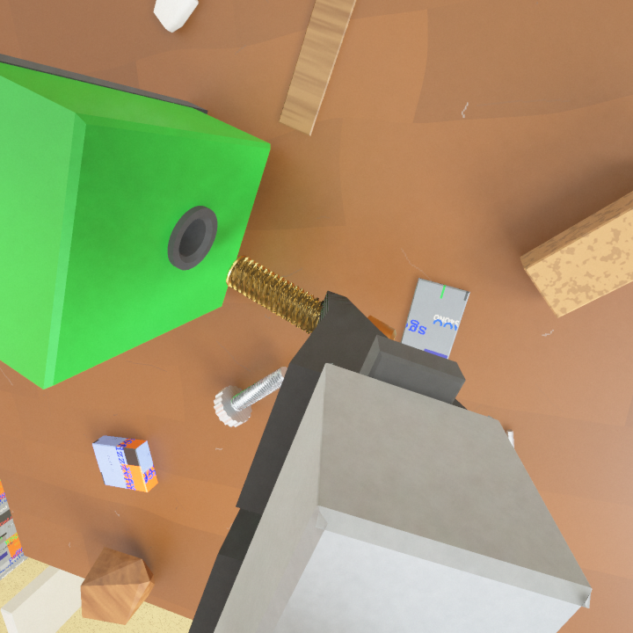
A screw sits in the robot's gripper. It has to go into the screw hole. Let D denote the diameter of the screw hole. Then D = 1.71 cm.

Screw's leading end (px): (236, 270)
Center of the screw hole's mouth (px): (196, 240)
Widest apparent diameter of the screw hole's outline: 41 px
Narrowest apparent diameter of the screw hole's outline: 22 px
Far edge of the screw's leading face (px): (241, 273)
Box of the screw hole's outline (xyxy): [182, 220, 209, 258]
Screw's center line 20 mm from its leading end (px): (273, 292)
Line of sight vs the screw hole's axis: 59.7 deg
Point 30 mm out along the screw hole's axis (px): (256, 272)
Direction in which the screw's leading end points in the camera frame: [-0.85, -0.50, 0.19]
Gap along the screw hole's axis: 15.3 mm
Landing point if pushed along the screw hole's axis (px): (208, 255)
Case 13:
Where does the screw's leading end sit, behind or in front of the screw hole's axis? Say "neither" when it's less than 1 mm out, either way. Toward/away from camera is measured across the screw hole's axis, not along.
Behind
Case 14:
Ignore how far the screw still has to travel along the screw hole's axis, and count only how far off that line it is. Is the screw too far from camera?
Yes
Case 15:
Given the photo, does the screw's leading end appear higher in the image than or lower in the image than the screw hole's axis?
Lower
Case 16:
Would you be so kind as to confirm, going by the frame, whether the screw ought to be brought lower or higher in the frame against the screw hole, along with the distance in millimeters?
Higher, 3.3 mm
